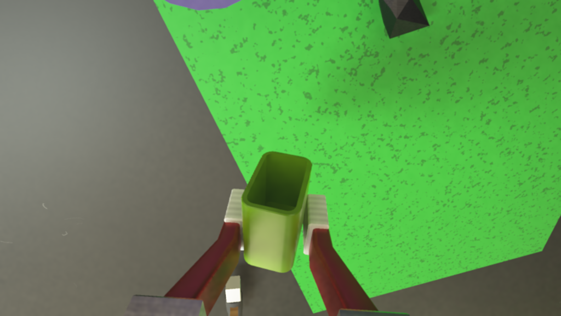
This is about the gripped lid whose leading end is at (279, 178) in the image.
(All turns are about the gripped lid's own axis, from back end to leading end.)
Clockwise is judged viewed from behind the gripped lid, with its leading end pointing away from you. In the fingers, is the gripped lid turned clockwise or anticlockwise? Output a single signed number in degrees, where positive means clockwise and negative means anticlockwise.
-11.4
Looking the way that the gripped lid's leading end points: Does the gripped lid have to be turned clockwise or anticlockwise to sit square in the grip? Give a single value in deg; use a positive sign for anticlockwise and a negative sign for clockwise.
-11.4
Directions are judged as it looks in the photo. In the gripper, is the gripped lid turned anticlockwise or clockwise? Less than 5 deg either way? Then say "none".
clockwise
